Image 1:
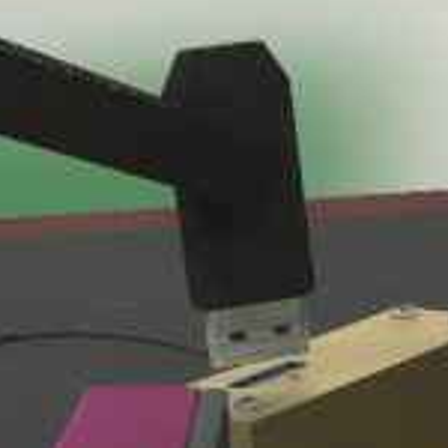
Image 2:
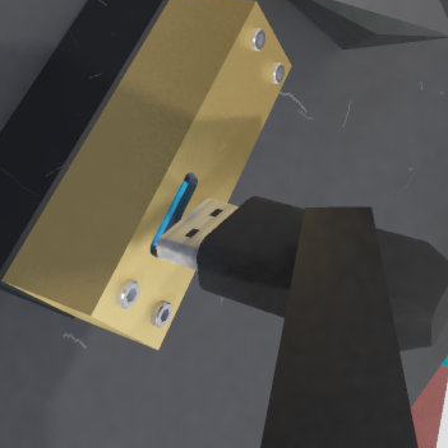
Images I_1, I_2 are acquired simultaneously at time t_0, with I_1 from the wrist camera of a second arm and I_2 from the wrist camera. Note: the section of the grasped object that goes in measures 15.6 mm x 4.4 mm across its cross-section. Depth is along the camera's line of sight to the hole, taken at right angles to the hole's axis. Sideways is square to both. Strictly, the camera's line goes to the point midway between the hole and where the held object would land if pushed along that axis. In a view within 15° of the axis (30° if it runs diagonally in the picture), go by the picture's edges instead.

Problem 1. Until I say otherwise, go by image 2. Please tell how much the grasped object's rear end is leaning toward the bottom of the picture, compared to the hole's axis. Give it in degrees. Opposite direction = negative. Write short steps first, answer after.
Tip at (184,226)
30 mm back along its center line: (334,272)
If it were straight, that would be at (336,274)
The difference has a component of 1.3 px toward the top of the picture
At about 6.41 px/mm, that's 1.3 / 6.41 = 0.2 mm
Its rear end leans asin(0.2 / 30) = 0° that way
Answer: 0
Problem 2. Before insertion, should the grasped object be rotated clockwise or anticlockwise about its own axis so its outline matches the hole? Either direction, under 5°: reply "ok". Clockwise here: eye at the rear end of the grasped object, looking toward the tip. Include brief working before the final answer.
Across its tip, its midline runs from (183,216) to (186,237)
Matched to the hole, that would run from (179,222) to (190,231)
So it's rolled about 36° clockwise
Answer: anticlockwise
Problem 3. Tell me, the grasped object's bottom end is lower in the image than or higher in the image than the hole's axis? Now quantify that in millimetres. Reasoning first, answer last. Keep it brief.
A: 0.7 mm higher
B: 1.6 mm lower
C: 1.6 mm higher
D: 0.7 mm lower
Tip at (184,226), hole at (174,214)
Gap along the axis ≈ 3.0 mm
Pushed straight in, it lands at (171,222)
Its miss has a component of 9.2 px toward the bottom of the picture
Scale that way ≈ 5.73 px/mm
Offset = 9.2 / 5.73 = 1.6 mm
Answer: B
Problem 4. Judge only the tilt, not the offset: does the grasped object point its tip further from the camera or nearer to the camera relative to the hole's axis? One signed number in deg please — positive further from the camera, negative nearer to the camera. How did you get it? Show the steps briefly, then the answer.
Tip at (184,226)
30 mm back along its center line: (334,272)
If it were straight, that would be at (336,274)
The difference has a component of 2.3 px nearer to the camera
At about 2.08 px/mm, that's 2.3 / 2.08 = 1.1 mm
Its rear end leans asin(1.1 / 30) = 2° that way, so its tip points further from the camera
Answer: +2
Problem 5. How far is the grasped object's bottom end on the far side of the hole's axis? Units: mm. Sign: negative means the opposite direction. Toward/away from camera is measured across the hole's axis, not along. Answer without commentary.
-0.2
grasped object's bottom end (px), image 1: (260,358)
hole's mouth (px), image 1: (268,374)
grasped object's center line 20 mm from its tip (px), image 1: (244,233)
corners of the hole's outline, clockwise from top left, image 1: (221,386), (290,360), (314,363), (245,389)
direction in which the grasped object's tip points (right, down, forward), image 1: [0.11, 0.97, 0.20]
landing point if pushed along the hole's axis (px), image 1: (262,377)
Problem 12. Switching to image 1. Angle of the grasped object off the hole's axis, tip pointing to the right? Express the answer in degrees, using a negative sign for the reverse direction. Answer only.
+2
